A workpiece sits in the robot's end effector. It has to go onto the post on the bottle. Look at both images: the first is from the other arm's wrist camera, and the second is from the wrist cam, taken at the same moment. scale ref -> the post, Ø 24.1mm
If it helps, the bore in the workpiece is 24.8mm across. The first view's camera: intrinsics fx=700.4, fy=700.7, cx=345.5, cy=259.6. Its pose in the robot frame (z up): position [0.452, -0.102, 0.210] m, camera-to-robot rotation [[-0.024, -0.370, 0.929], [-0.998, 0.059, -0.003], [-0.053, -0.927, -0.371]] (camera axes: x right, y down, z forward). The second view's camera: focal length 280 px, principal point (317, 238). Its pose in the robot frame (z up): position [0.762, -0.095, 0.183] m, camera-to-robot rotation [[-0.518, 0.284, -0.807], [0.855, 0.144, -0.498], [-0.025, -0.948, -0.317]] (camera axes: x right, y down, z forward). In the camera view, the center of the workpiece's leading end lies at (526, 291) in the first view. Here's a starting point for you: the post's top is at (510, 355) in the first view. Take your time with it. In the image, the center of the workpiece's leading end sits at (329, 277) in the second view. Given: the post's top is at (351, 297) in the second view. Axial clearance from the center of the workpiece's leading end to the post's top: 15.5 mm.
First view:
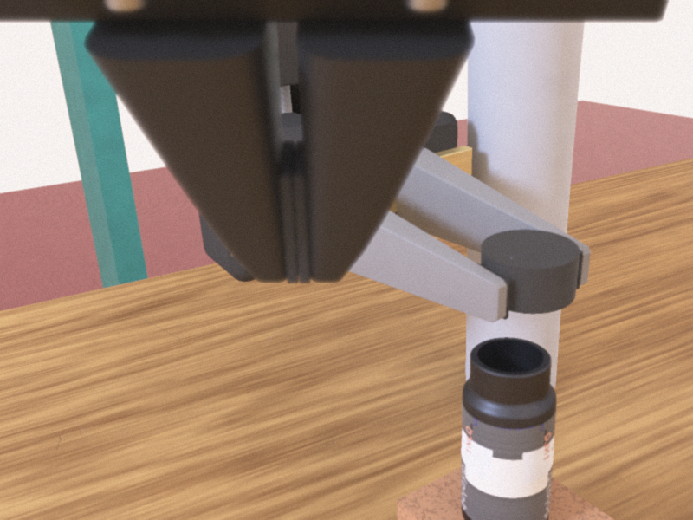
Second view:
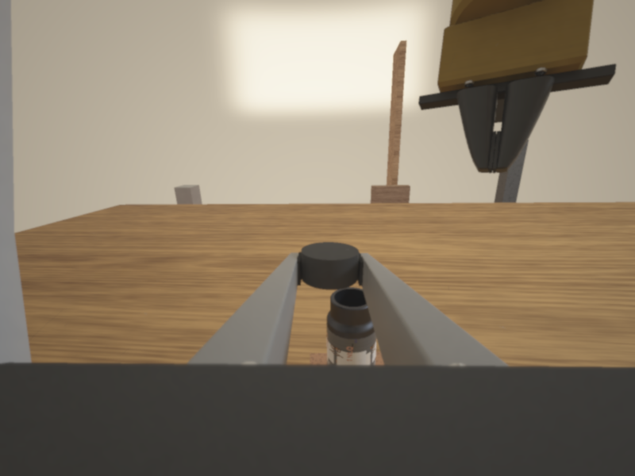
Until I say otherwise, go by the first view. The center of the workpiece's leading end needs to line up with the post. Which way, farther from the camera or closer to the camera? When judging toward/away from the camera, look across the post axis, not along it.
closer

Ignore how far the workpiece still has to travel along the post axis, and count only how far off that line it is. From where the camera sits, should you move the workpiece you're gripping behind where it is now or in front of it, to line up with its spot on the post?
In front

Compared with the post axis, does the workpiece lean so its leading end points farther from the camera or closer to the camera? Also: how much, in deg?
farther, 3°

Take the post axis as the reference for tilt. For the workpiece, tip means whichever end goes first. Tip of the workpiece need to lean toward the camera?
Yes
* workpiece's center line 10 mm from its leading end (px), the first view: (528, 262)
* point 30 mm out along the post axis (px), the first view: (513, 263)
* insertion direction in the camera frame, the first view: [0.05, 0.93, 0.37]
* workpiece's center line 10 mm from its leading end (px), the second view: (329, 259)
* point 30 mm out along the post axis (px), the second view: (352, 246)
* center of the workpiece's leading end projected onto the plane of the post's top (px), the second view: (329, 303)
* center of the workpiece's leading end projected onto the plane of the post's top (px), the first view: (524, 335)

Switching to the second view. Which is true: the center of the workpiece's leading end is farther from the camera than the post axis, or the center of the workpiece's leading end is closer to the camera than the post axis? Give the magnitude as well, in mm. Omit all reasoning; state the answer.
closer, 7.2 mm

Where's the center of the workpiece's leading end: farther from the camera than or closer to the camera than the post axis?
closer
